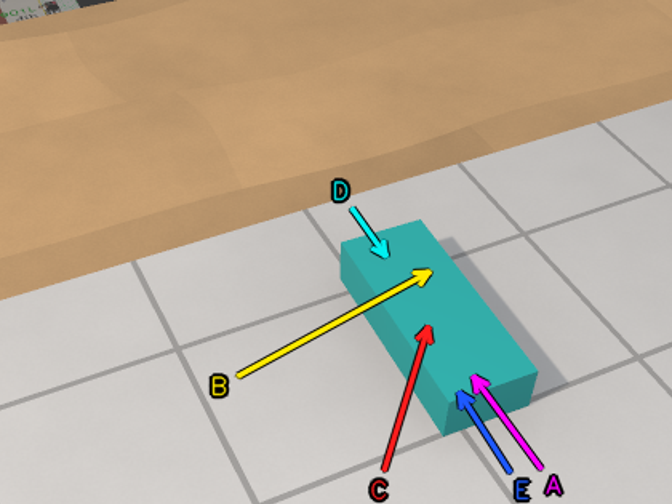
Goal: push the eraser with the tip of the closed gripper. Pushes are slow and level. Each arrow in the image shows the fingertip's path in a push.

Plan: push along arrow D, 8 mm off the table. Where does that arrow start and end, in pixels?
From (352, 209) to (385, 255)

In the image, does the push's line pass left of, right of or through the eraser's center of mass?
Through it

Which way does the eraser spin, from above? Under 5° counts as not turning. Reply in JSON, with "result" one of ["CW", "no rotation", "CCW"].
{"result": "no rotation"}
